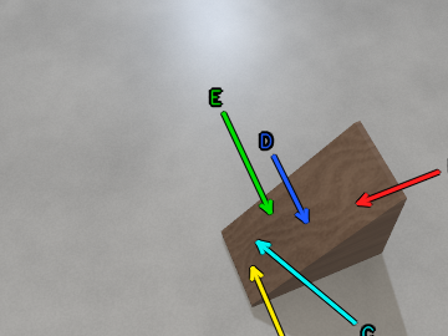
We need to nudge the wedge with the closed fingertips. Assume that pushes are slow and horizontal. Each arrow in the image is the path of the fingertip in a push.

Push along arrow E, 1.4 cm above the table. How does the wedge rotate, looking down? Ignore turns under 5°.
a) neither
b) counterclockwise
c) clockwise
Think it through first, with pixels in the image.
The push goes from (223, 113) to (270, 212).
In the image, it goes mostly down.
The center of mass is at (322, 219).
The push's line passes left of the center of mass.
Pushing down, left of the center of mass, turns it counterclockwise.
Answer: b
